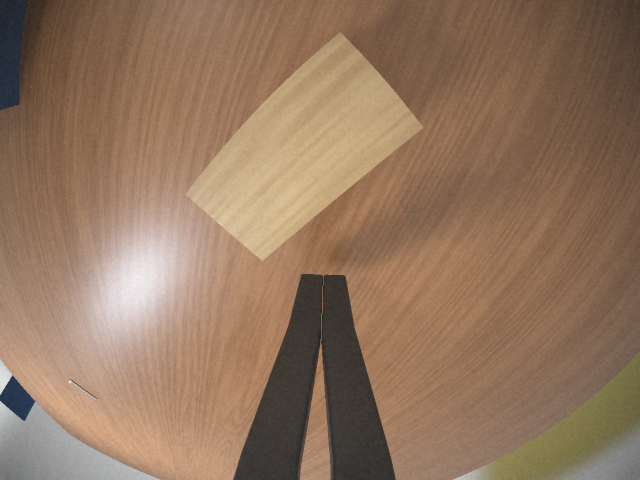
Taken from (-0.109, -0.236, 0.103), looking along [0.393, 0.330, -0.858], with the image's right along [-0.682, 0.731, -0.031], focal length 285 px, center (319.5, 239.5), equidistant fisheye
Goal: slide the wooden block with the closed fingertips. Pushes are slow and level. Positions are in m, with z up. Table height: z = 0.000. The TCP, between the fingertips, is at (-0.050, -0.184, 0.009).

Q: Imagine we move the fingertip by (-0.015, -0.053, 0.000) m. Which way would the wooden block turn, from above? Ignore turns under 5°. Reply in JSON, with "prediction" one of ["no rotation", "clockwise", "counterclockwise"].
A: {"prediction": "clockwise"}

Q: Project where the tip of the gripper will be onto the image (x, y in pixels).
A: (244, 179)

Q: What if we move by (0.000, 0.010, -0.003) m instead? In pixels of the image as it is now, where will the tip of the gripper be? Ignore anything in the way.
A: (339, 291)

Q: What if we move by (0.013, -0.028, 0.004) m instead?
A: (250, 270)

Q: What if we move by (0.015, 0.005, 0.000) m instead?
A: (308, 307)
